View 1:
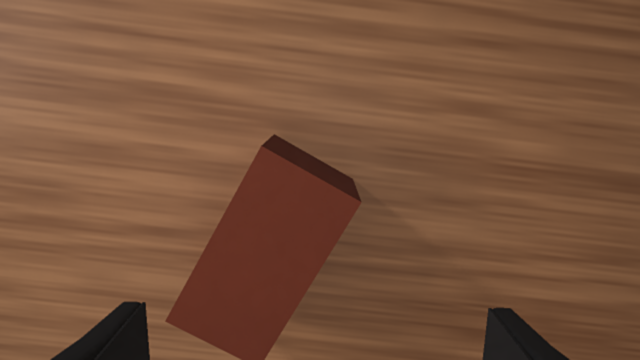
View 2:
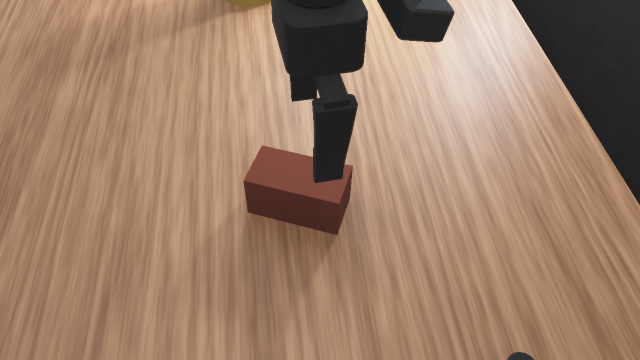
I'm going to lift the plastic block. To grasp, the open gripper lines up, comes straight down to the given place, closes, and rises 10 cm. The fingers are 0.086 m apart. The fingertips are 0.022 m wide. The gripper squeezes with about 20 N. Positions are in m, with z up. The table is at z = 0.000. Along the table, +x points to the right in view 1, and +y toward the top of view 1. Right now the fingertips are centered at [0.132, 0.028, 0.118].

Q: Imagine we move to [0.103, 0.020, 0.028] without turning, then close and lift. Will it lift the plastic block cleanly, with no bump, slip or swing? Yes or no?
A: Yes

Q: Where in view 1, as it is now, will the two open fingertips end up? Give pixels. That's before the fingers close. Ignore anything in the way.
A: [165, 242] and [347, 245]

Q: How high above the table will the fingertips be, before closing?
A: 0.028 m
